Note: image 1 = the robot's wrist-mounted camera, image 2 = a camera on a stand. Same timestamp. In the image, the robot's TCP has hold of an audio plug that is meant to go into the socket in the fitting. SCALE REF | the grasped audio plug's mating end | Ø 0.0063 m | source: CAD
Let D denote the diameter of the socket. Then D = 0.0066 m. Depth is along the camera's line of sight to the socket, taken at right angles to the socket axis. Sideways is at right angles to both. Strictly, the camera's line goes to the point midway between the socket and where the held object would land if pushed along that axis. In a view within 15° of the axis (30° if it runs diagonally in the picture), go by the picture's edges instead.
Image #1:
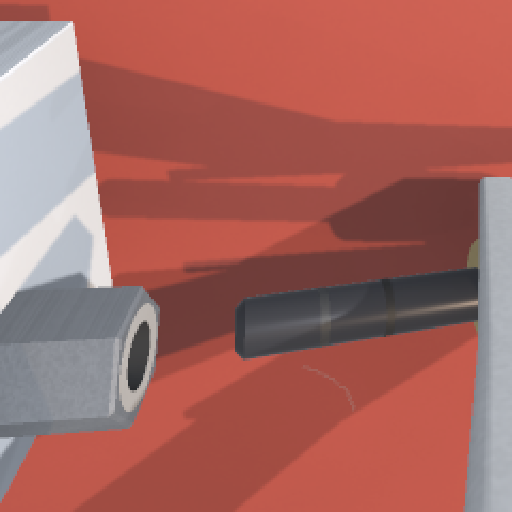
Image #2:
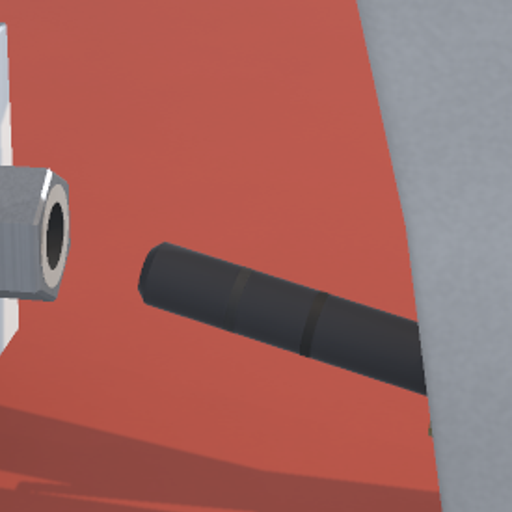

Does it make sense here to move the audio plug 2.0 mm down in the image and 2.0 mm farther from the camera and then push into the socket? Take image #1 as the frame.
No. That move goes the wrong way. Tilt the audio plug's back end 5° down in the image and 12° closer to the camera, pivoting on its tip. Shift the audio plug 2.0 mm down in the image and 2.0 mm closer to the camera. Then guide it straight in.
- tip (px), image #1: [234, 329]
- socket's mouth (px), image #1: [139, 355]
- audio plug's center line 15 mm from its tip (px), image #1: [368, 309]
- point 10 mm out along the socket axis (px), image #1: [238, 349]
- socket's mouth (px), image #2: [54, 236]
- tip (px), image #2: [146, 269]
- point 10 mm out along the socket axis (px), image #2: [155, 243]
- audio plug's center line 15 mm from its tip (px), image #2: [295, 318]
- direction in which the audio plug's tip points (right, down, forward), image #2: [-0.91, -0.29, 0.30]
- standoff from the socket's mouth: 9.0 mm
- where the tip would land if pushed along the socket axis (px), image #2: [55, 263]
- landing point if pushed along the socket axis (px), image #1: [148, 334]
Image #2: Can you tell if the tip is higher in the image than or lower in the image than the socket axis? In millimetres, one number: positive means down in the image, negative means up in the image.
2.6
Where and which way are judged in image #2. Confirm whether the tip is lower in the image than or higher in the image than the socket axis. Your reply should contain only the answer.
lower
